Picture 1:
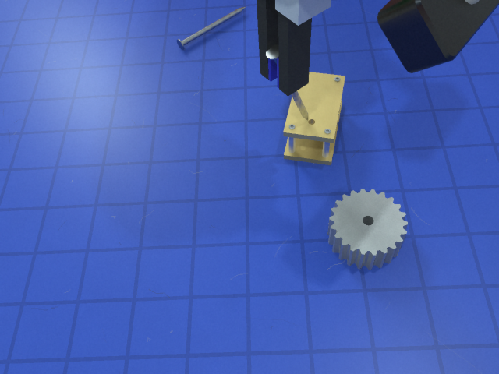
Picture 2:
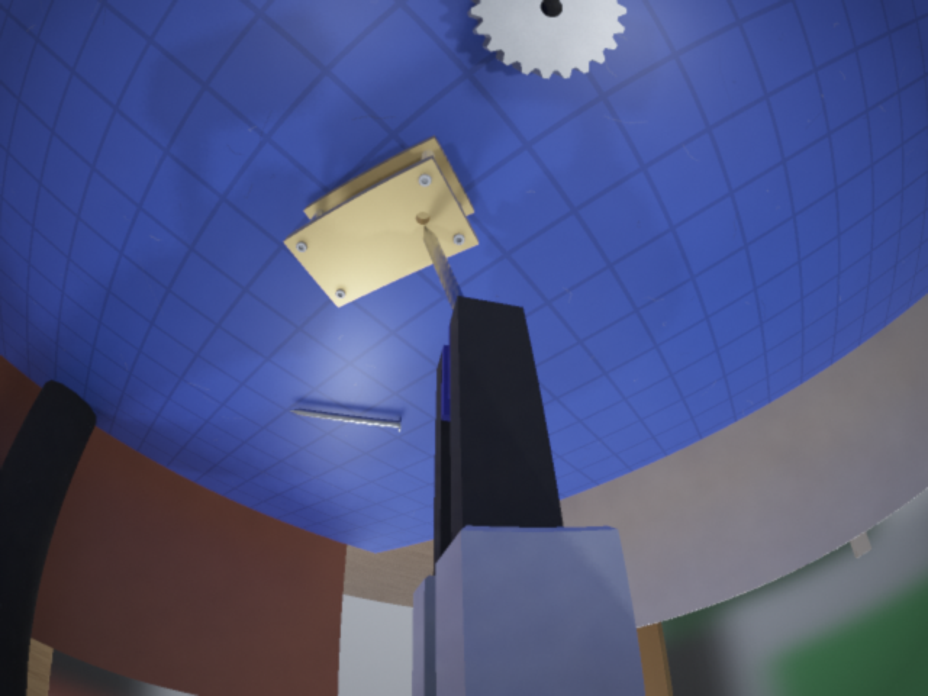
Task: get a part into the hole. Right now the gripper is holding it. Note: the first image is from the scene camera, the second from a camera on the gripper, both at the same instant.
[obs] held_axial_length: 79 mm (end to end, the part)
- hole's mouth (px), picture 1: (311, 121)
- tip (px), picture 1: (307, 120)
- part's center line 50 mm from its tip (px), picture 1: (287, 79)
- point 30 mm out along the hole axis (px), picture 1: (313, 92)
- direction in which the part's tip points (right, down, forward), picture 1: [0.36, 0.42, 0.84]
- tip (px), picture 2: (424, 226)
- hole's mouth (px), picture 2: (422, 218)
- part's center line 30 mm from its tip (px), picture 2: (448, 282)
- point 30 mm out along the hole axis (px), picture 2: (418, 264)
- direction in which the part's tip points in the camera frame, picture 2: [-0.31, -0.77, 0.55]
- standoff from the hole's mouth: 0.3 mm
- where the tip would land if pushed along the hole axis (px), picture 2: (424, 226)
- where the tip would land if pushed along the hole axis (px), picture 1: (307, 120)
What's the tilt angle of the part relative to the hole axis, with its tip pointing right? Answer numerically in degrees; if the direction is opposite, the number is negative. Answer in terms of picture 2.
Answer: -17.3
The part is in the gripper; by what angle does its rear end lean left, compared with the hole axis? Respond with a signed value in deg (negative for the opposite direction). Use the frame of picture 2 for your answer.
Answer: -17.3
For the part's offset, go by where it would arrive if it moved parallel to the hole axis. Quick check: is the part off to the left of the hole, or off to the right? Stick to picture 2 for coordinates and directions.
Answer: It's off to the right.
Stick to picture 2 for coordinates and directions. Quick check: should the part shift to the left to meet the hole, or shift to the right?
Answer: It should shift to the left.
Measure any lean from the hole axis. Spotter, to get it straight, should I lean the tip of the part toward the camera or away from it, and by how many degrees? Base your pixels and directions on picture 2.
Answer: Away from the camera, 6.7°
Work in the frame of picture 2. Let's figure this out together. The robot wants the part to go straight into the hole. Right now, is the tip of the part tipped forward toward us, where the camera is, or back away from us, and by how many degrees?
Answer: Forward toward us, 6.7 degrees.
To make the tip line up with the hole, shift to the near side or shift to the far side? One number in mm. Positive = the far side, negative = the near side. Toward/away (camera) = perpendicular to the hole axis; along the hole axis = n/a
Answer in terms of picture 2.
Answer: -3.0
